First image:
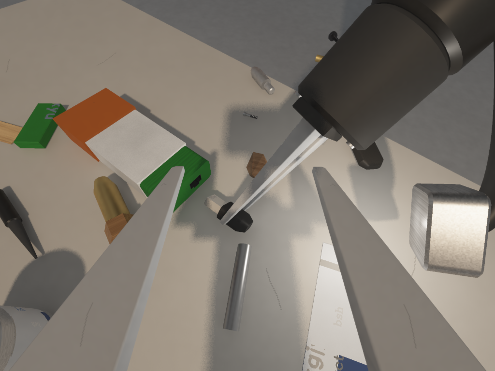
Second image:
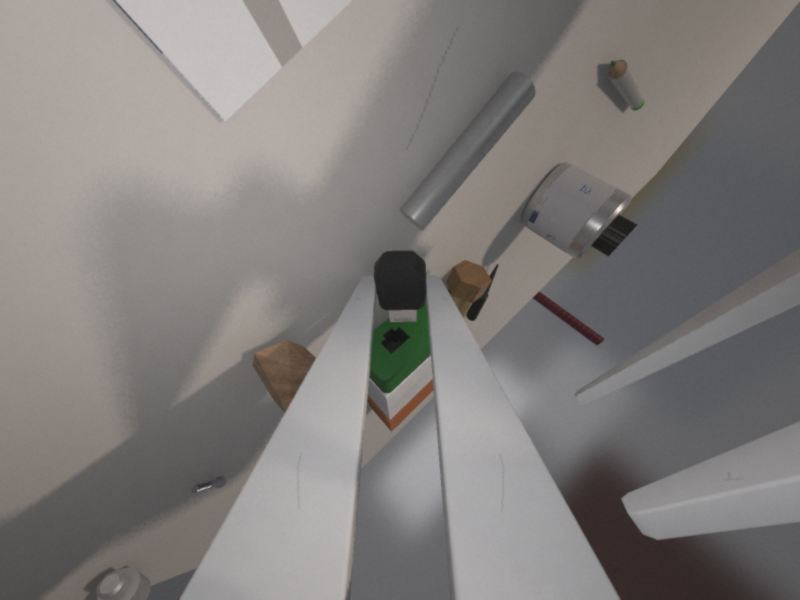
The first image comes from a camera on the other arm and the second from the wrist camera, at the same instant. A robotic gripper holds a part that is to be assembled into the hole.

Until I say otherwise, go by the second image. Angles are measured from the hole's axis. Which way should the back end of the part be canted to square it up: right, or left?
It should be canted right.

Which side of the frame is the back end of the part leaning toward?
Left

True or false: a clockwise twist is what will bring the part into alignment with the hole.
False

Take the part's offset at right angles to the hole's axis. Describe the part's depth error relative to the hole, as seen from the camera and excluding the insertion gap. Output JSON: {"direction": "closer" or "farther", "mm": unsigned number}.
{"direction": "farther", "mm": 3.4}

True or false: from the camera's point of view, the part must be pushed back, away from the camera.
False

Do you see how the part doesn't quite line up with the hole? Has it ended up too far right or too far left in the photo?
It's ended up too far right.

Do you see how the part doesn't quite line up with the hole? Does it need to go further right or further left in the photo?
It needs to go further left.
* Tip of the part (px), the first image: [209, 198]
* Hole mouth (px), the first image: [195, 181]
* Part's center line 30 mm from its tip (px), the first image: [239, 219]
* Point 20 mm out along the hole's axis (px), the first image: [213, 194]
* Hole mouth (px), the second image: [395, 340]
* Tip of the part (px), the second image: [403, 315]
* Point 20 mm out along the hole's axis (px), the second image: [394, 321]
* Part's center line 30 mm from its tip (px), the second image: [400, 276]
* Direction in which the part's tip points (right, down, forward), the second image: [0.05, 0.52, 0.85]
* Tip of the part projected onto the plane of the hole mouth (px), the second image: [403, 333]
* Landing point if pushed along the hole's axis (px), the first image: [191, 186]

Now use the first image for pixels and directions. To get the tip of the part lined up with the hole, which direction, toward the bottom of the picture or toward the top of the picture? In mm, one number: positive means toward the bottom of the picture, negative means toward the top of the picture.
-4.9

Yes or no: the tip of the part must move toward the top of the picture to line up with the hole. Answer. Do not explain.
Yes

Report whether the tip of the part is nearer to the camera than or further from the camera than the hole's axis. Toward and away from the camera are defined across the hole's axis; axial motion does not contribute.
Nearer

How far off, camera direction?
1.8 mm too close to the camera.
